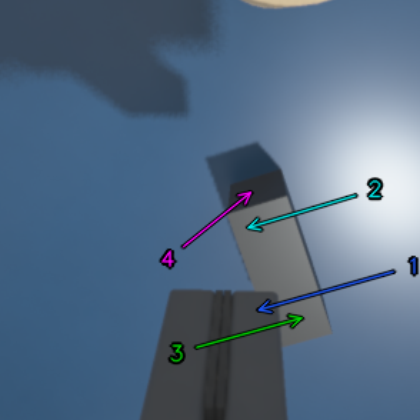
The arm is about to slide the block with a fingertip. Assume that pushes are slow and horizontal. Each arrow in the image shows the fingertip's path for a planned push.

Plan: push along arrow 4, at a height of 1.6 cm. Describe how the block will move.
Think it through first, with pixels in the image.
The push goes from (183, 246) to (250, 192).
In the image, it goes mostly right.
The center of mass is at (278, 255).
The push's line passes above the center of mass.
Pushing right, above the center of mass, turns it clockwise.
Answer: It slides, and turns clockwise by about 30° (seen from above).
